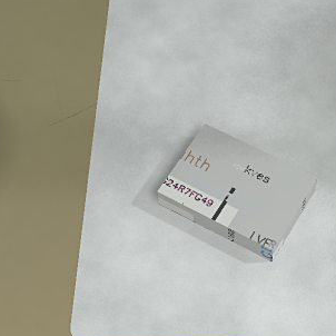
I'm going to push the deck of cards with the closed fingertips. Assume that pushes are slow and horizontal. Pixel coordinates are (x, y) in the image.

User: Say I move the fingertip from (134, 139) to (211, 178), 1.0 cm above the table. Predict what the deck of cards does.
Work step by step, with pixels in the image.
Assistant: In the image, it goes mostly right.
The center of mass is at (237, 191).
The push's line passes through the center of mass.
Pushing right, through the center of mass, slides it with almost no turn.
Answer: It slides along with almost no turn.
